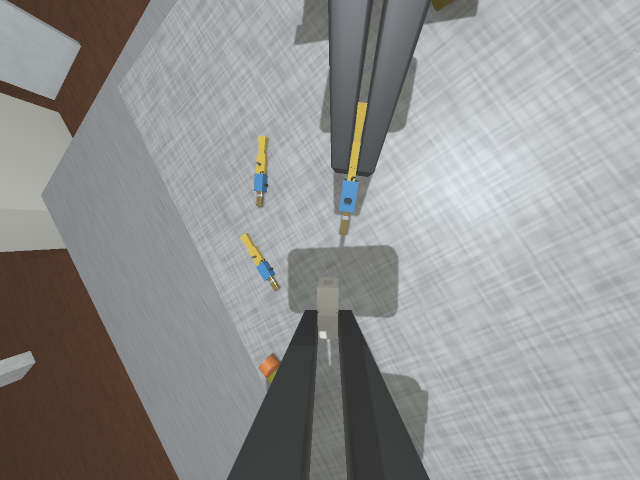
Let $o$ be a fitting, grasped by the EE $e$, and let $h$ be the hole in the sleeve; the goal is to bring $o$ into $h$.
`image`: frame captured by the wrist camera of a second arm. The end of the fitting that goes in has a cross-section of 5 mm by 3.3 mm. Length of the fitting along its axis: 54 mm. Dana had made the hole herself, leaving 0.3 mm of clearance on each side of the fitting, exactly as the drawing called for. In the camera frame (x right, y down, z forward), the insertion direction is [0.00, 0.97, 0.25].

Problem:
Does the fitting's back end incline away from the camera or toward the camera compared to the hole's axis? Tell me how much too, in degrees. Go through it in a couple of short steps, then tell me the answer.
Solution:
If it were straight, the fitting would be seen about 78° from end-on
It's seen about 71° from end-on
Its back end leans 78 - 71 = 7° toward the camera, so its tip points away from the camera
Answer: Toward, 7°
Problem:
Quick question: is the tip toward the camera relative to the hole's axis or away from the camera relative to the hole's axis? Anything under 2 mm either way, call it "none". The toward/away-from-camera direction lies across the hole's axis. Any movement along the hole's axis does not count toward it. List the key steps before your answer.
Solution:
Tip at (343, 233), hole at (328, 282)
Gap along the axis ≈ 24.4 mm
Pushed straight in, it lands at (342, 279)
Its miss has a component of 2.6 px away from the camera
Scale that way ≈ 0.83 px/mm
Offset = 2.6 / 0.83 = 3.1 mm
Answer: Away
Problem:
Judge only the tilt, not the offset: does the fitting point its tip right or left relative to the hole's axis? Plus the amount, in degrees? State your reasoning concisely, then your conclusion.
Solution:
Tip at (343, 233)
50 mm back along its center line: (360, 116)
If it were straight, that would be at (345, 119)
The difference has a component of 14.7 px right
At about 2.42 px/mm, that's 14.7 / 2.42 = 6.1 mm
Its back end leans asin(6.1 / 50) = 7° that way, so its tip points left
Answer: Left, 7°
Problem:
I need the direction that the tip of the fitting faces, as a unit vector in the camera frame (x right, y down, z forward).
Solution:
[-0.12, 0.92, 0.37]
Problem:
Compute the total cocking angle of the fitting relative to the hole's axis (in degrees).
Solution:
10°
